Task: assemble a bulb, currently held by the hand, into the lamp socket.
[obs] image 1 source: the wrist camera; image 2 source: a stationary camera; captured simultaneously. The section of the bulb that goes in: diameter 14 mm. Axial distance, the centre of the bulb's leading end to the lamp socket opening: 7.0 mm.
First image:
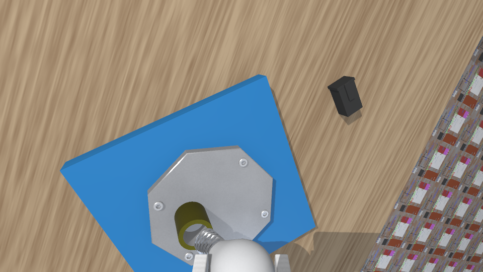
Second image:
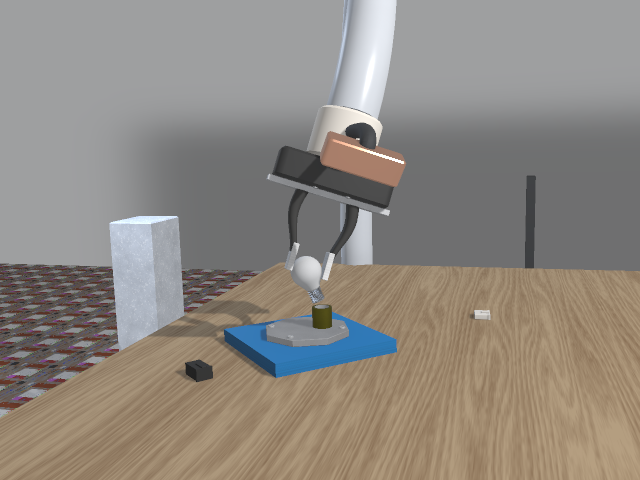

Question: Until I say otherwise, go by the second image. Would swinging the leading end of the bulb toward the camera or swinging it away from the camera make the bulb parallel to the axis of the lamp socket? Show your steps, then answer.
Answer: If it were straight, the bulb would be seen about 76° from end-on
It's seen about 75° from end-on
Its tail end leans 76 - 75 = 1° toward the camera, so its leading end points away from the camera
=> Toward
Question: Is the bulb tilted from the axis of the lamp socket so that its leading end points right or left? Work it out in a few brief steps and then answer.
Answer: Leading end at (318, 300)
30 mm back along its center line: (307, 273)
If it were straight, that would be at (317, 271)
The difference has a component of 10.6 px left
At about 1.0 px/mm, that's 10.6 / 1.0 = 10.6 mm
Its tail end leans asin(10.6 / 30) = 21° that way, so its leading end points right
=> Right
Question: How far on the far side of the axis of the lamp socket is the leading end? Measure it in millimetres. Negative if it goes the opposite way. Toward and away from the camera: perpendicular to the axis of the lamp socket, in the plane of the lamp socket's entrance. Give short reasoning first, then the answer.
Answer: The second image: leading end at (318, 300), lamp socket at (321, 306)
The first image: leading end at (204, 239), lamp socket at (196, 235)
Let g be the gap along the axis, d the offset away from the second image's camera, and s the offset to the right in the second image
s ≈ -3.2 mm
In the second image it looks 6.4 mm out along the axis: 0.97 g + 0.25 d = 6.4
In the first image it looks 3.7 mm out along the axis: 0.6 g + 0.76 d - 0.24 s = 3.7
Solving: g = 7.0 mm, d = -1.7 mm
=> -1.7
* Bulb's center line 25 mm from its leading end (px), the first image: (232, 265)
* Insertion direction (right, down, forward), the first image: [-0.32, -0.28, 0.90]
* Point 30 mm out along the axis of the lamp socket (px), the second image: (321, 277)
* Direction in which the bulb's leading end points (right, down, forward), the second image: [0.38, 0.91, 0.17]
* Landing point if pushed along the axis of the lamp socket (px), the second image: (318, 307)
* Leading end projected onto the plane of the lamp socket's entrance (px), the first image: (201, 231)
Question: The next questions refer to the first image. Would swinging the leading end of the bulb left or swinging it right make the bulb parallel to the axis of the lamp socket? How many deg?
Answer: Right, 20 degrees
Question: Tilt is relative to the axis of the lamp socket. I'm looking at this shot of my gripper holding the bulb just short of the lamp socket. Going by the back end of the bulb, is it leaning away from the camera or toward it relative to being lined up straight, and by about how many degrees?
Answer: Away from the camera, 5°
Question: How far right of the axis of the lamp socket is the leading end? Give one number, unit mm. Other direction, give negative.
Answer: 3.6
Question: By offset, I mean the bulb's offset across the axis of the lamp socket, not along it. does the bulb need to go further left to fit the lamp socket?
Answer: yes
